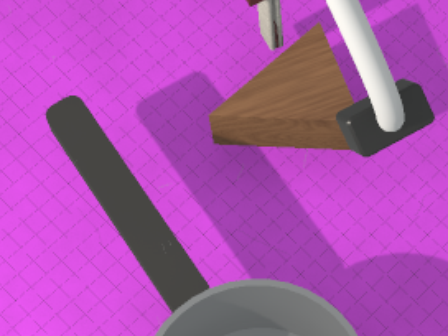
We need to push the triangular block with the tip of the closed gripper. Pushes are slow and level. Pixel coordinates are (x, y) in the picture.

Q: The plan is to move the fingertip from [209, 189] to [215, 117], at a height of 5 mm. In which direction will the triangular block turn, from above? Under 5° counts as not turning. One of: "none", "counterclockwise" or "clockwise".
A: clockwise
